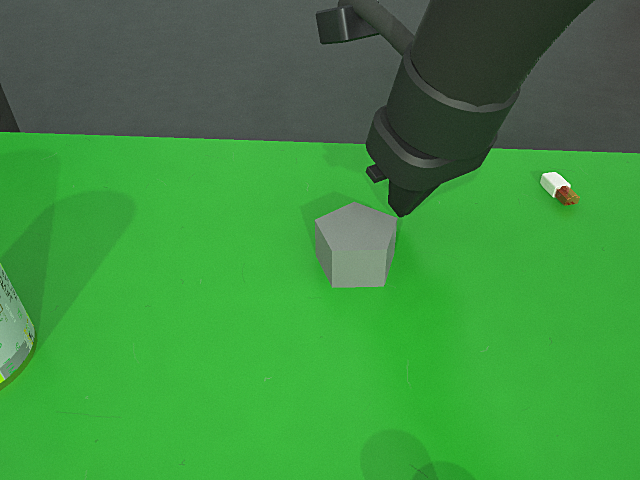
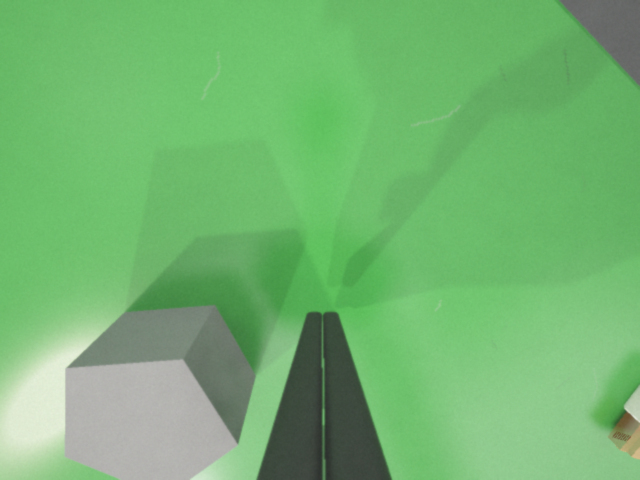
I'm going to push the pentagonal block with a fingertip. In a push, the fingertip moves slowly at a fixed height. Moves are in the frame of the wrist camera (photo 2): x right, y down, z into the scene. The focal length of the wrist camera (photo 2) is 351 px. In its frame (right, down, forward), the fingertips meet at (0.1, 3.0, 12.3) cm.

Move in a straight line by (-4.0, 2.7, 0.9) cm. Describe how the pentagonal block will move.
It slides, and turns clockwise by about 35° (seen from above).
